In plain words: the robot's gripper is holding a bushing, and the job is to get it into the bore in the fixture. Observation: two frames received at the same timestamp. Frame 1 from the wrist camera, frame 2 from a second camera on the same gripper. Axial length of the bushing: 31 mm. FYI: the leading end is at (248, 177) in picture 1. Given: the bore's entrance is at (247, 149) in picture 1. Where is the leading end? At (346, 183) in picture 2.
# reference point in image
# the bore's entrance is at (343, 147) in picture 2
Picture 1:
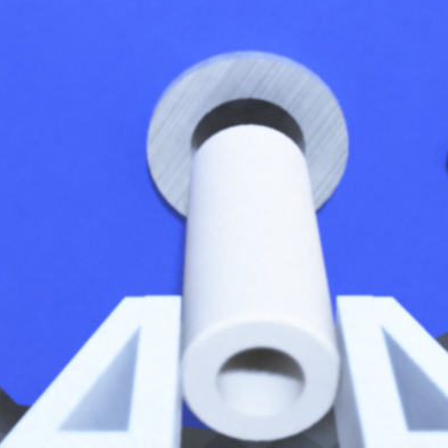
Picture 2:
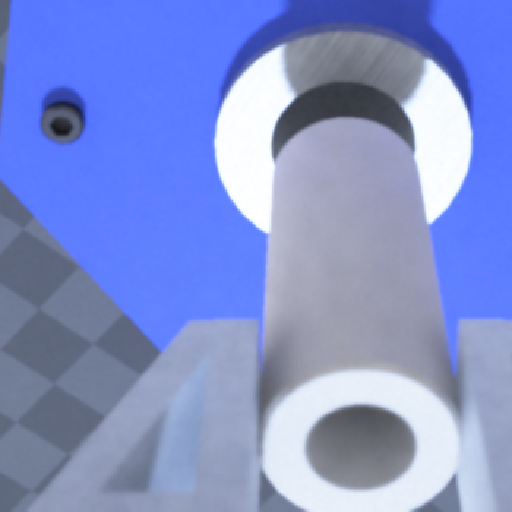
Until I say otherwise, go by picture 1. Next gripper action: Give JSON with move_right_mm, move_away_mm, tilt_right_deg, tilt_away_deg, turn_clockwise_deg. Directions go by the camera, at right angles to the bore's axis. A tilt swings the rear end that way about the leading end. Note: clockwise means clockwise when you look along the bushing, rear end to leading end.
{"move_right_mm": 0.1, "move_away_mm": 0.0, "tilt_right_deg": 0, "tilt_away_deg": 0, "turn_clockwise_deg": 0}
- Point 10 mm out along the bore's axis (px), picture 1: (250, 196)
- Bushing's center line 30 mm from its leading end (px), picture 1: (260, 374)
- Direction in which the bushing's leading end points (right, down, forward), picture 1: [0.00, -0.38, 0.92]
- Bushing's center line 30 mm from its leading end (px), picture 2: (360, 438)
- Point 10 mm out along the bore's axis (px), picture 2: (346, 207)
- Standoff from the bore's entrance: 6 mm
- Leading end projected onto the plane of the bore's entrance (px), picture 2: (343, 147)
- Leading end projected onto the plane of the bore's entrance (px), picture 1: (247, 149)
